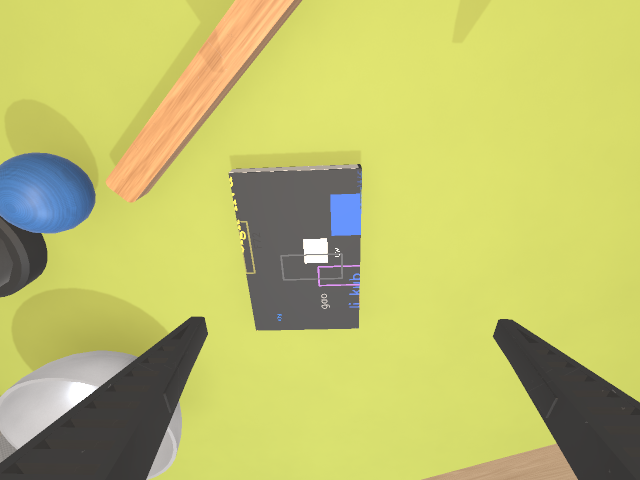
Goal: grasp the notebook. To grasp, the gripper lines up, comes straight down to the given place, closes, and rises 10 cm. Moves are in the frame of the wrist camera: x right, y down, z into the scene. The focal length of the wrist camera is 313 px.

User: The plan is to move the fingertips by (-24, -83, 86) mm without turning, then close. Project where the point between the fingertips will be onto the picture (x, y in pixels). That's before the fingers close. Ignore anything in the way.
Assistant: (299, 161)

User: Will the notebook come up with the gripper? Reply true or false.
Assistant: false

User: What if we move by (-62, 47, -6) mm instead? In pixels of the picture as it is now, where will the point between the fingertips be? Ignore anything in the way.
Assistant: (176, 463)

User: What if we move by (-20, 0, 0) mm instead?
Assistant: (296, 326)
